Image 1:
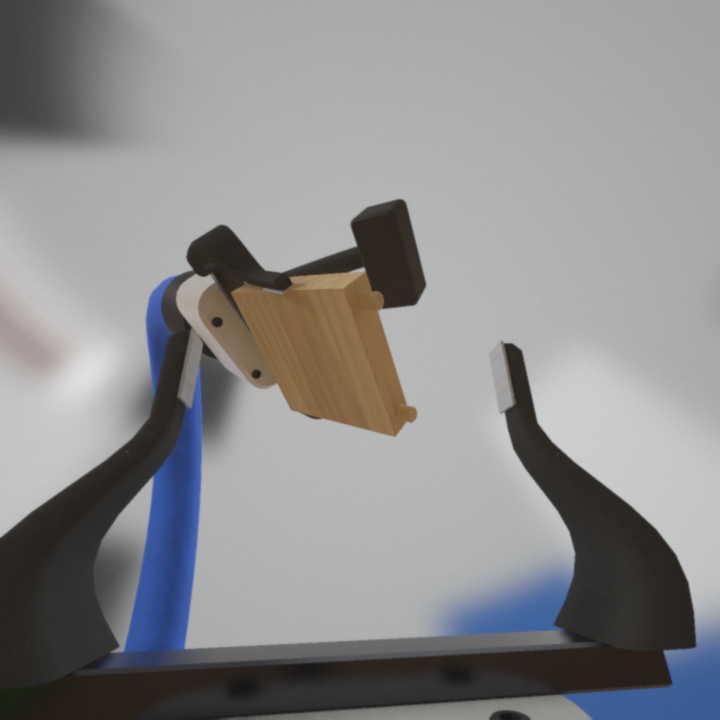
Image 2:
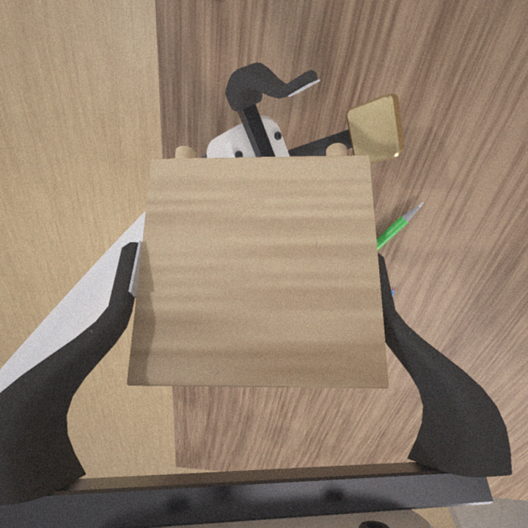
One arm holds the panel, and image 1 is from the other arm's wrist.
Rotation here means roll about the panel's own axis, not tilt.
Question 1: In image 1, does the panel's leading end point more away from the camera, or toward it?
Toward
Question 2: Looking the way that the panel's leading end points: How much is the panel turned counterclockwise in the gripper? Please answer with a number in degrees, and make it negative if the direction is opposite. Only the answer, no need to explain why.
9
